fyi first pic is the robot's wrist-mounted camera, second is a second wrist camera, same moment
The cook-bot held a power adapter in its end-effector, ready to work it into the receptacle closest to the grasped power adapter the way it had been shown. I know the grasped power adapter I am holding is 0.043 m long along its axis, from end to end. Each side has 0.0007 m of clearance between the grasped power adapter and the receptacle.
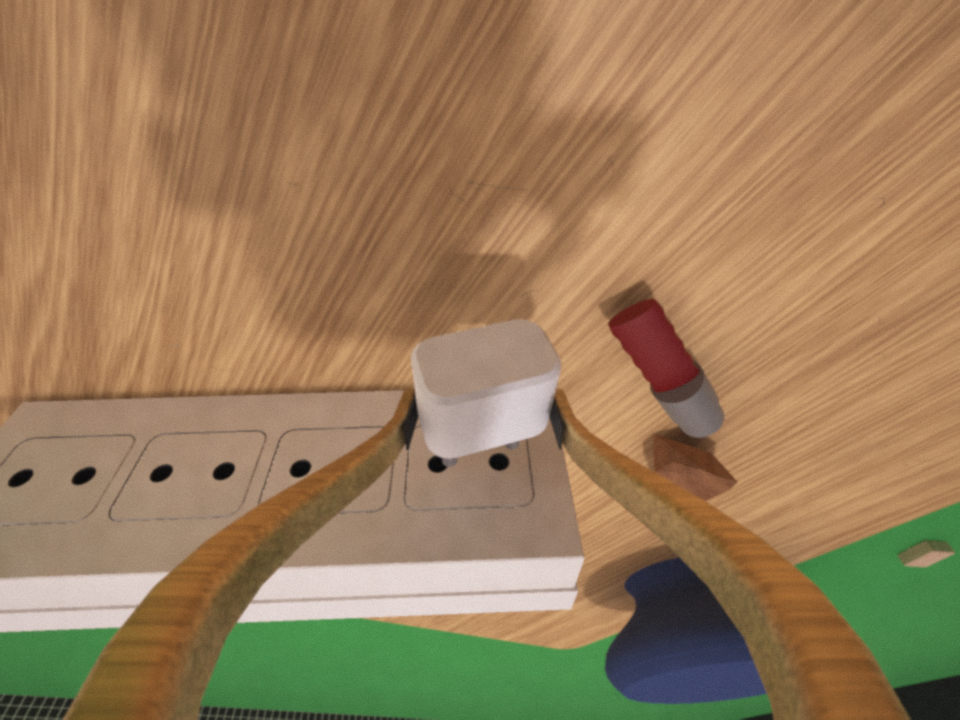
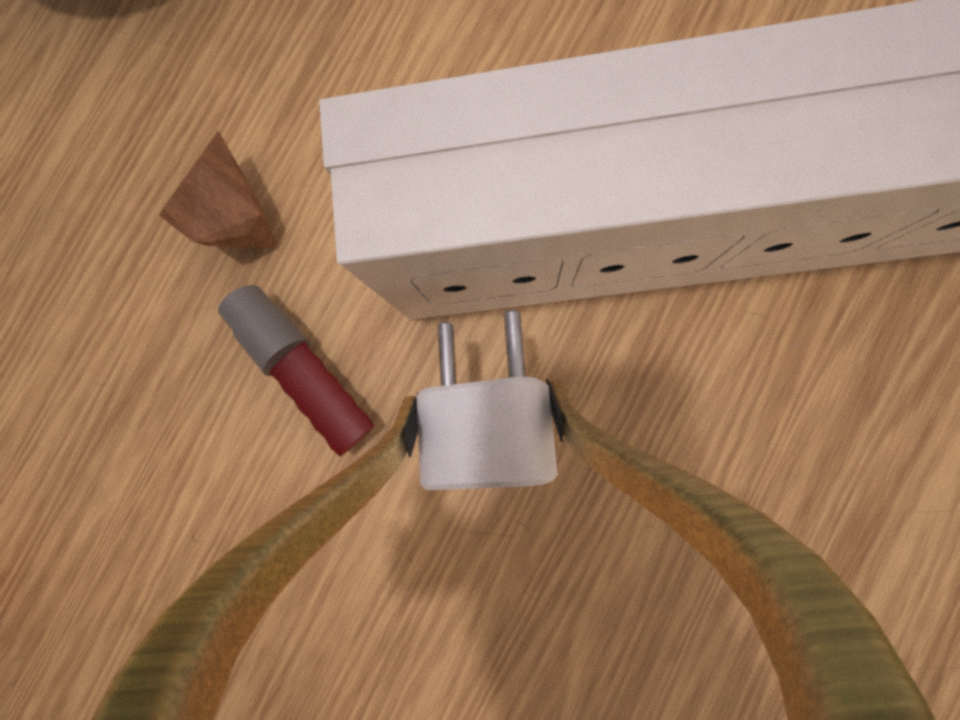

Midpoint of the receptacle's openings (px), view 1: (468, 462)
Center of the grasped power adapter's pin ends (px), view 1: (481, 452)
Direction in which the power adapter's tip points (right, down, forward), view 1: [-0.02, 0.66, 0.75]
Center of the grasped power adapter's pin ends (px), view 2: (477, 318)
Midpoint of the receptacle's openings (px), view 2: (489, 284)
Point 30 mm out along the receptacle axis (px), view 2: (501, 394)
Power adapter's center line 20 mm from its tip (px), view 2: (482, 393)
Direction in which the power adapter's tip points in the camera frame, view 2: [-0.07, -0.98, 0.19]
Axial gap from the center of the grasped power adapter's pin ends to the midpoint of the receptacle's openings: 9.5 mm
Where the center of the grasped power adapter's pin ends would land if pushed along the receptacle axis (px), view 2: (474, 283)
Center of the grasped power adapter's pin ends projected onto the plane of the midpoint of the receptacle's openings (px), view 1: (481, 470)
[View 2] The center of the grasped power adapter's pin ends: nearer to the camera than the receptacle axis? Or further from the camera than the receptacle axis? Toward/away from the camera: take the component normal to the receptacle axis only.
Nearer
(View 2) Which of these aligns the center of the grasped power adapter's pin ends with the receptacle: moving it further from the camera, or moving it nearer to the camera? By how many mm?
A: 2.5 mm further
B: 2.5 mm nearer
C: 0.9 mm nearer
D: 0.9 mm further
A
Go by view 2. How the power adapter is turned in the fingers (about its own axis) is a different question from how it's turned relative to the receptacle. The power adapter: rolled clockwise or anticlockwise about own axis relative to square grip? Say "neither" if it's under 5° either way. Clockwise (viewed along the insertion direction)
Anticlockwise
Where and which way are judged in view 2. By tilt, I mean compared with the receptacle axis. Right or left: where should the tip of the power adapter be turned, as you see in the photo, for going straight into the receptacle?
left
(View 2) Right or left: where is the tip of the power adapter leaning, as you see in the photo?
right
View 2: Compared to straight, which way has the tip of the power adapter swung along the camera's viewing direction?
Away from the camera
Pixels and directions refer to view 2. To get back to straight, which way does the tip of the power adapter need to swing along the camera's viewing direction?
Toward the camera
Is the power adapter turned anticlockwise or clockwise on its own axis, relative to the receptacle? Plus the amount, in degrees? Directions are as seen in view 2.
16° anticlockwise
